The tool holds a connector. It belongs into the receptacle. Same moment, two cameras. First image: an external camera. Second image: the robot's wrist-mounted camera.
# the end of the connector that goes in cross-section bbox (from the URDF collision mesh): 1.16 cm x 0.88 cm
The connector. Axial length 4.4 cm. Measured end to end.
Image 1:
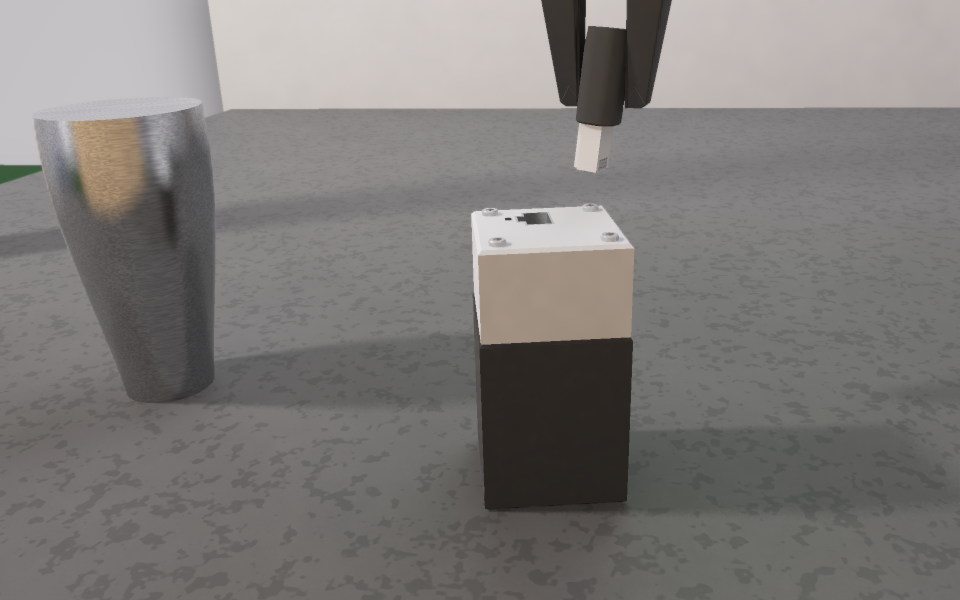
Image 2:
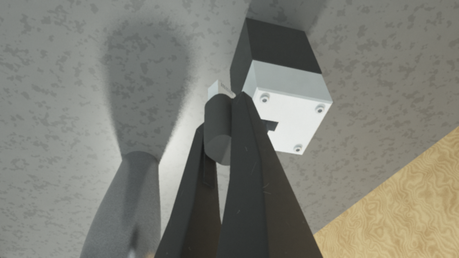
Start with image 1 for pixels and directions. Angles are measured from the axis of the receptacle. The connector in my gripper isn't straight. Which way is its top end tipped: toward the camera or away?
Away from the camera.

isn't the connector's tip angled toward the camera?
yes

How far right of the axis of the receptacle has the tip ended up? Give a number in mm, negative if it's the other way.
17

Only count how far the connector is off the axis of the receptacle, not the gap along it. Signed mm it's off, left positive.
-17 mm

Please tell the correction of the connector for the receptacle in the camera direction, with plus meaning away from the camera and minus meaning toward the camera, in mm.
-33 mm

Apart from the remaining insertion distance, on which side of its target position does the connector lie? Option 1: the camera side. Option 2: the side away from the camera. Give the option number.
2

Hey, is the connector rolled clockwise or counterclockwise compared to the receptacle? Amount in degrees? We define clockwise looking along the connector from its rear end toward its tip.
clockwise, 30 degrees

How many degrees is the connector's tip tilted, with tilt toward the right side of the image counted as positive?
-6°

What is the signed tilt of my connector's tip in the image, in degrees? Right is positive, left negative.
-6°
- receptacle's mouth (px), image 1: [537, 218]
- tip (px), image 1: [592, 169]
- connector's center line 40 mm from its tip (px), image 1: [608, 41]
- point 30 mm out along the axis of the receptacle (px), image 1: [536, 115]
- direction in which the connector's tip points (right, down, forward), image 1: [-0.08, 0.94, 0.34]
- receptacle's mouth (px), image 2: [266, 124]
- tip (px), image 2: [221, 91]
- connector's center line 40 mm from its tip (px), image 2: [224, 144]
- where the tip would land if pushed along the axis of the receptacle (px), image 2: [221, 82]
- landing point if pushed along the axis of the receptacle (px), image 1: [591, 190]

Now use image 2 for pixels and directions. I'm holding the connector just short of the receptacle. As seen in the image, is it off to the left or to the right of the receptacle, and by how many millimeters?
To the left, 20 mm

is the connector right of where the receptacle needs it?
no

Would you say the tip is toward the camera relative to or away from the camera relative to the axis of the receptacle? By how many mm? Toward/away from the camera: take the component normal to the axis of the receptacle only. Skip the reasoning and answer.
toward, 31 mm

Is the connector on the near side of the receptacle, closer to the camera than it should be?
Yes
